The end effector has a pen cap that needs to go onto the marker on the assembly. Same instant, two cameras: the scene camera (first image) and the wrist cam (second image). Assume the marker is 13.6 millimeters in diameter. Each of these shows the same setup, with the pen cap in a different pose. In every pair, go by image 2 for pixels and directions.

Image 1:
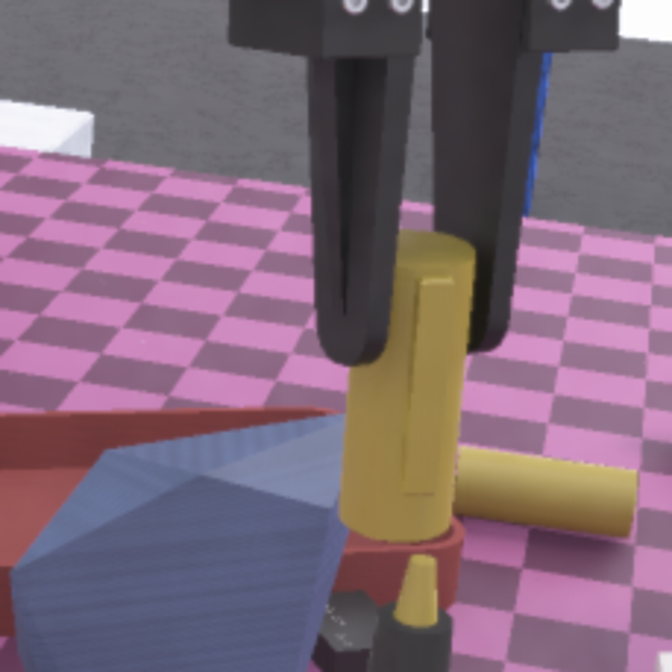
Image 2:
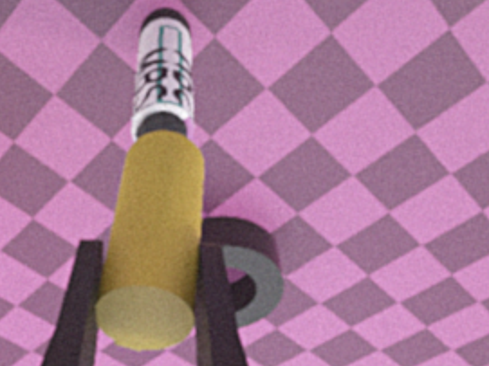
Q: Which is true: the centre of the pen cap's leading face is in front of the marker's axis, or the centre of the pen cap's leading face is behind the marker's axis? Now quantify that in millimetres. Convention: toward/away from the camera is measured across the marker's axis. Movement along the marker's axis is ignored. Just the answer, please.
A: 9.5 mm in front
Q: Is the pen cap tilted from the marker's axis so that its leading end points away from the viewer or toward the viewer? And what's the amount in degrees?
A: 1° toward
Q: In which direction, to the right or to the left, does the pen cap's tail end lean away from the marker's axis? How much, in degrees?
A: 4° left
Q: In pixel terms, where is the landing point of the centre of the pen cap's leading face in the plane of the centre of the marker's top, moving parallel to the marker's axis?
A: (164, 156)
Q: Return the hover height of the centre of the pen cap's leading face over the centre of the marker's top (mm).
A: 3.2

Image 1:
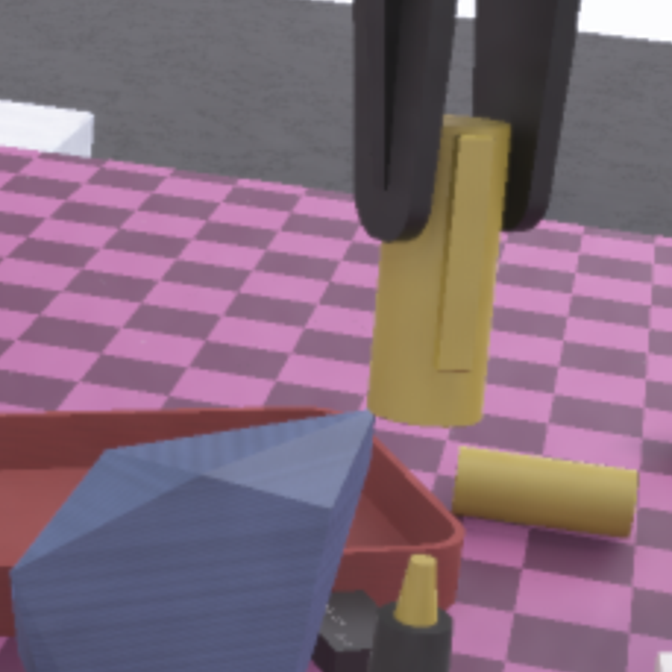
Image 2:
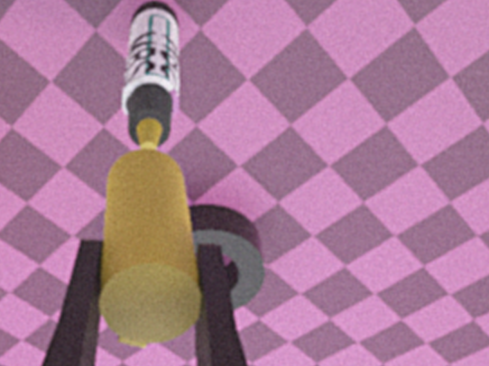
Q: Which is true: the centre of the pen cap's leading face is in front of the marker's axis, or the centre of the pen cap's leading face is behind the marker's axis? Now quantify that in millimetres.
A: 4.4 mm in front
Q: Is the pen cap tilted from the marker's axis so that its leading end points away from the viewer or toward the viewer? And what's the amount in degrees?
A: 7° away
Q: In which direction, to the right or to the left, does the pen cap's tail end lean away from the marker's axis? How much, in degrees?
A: 3° right
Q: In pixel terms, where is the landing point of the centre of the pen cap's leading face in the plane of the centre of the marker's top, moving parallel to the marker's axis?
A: (148, 133)
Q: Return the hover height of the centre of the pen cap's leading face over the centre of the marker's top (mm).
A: 23.3

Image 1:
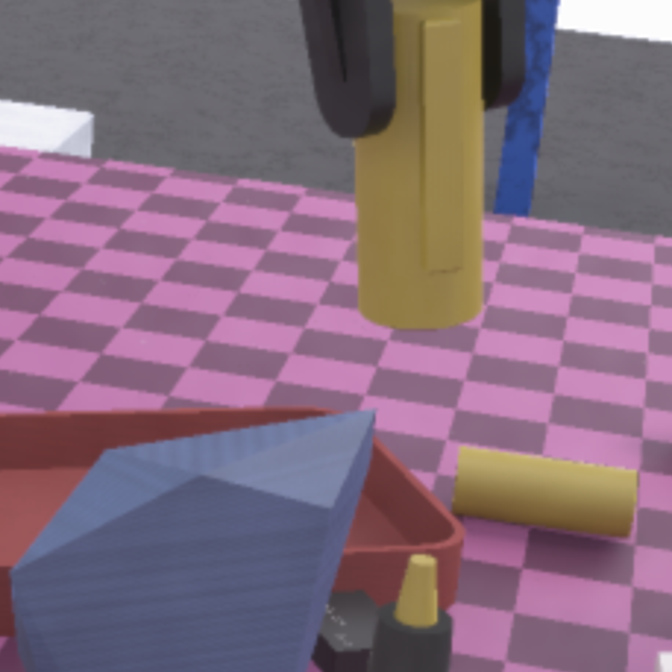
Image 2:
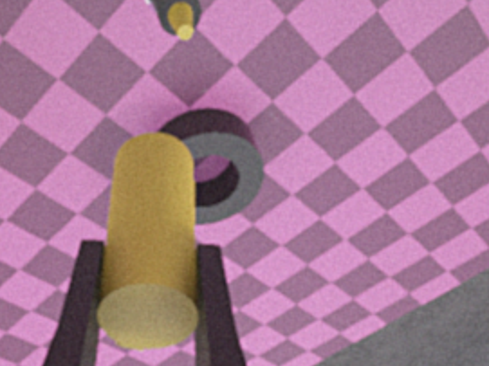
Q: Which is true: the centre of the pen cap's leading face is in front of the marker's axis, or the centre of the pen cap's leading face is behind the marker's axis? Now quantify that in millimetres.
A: 4.4 mm behind
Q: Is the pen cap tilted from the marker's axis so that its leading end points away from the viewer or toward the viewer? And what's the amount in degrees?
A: 4° away
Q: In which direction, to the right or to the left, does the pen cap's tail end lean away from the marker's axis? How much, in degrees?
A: 7° left
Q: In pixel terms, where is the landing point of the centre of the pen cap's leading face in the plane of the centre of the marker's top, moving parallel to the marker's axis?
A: (135, 62)
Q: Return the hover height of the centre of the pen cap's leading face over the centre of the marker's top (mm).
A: 45.9

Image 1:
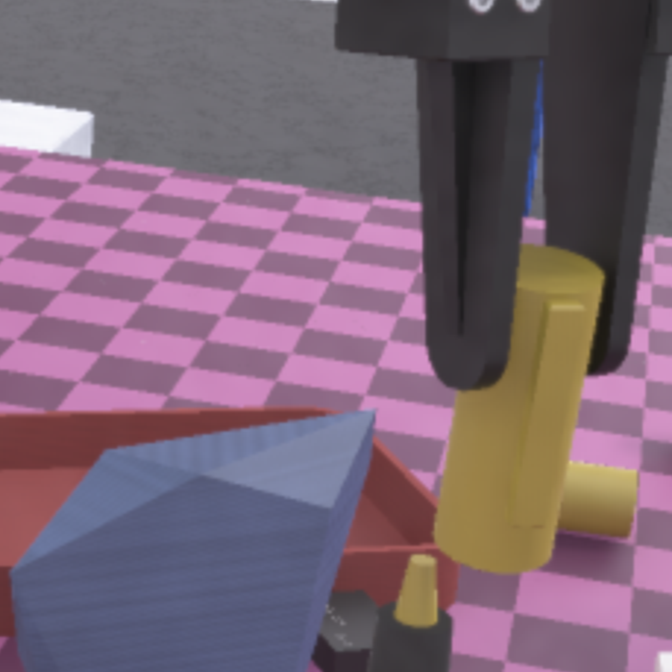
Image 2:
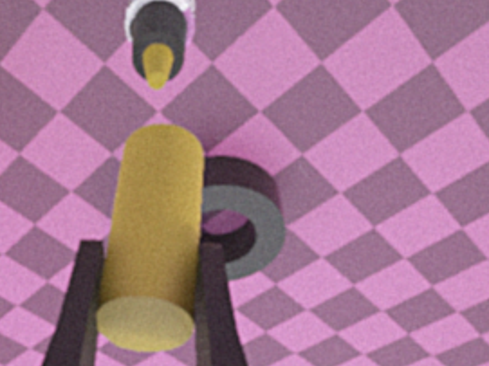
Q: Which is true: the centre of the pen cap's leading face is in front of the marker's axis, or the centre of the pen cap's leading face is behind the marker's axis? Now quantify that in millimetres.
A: 13.2 mm behind
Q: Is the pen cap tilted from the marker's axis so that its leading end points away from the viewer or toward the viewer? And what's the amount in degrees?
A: 5° toward
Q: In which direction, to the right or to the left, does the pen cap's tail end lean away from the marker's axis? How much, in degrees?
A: 3° left
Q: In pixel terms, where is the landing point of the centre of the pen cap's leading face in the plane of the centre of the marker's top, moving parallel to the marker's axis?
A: (163, 134)
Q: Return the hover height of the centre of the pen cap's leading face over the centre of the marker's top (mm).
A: 8.2
